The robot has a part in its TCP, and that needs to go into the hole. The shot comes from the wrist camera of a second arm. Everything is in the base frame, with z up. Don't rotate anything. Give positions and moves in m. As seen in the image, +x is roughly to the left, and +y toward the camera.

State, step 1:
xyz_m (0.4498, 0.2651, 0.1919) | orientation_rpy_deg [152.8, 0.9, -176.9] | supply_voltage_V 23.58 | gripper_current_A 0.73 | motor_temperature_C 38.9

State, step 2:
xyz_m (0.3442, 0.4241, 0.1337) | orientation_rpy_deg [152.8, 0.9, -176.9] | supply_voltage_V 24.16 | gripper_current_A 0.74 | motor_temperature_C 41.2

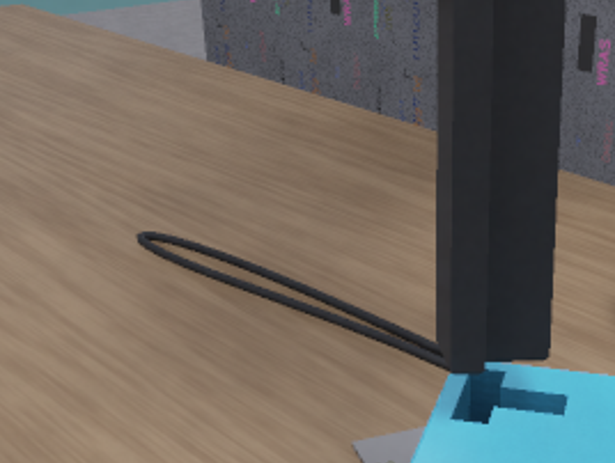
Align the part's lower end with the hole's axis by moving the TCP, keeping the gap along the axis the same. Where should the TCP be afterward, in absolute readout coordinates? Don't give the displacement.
(0.3390, 0.4259, 0.1337)
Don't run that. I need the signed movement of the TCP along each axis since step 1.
(-0.1056, 0.1590, -0.0582)
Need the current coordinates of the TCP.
(0.3442, 0.4241, 0.1337)
